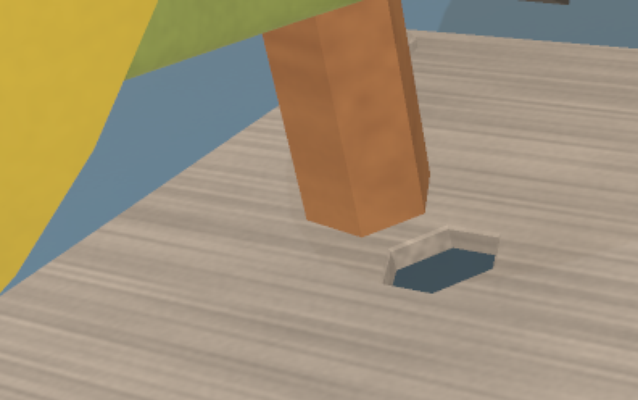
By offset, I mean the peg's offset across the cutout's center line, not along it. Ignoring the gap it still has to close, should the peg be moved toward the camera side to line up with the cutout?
No
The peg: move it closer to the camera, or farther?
Farther
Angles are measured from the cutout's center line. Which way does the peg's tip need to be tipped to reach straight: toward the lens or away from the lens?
Toward the lens, by 9°.
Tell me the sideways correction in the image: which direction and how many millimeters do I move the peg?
Right, 4 mm
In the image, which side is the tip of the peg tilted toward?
Left
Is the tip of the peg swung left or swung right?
It's swung left.
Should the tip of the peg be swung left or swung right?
It should be swung right.
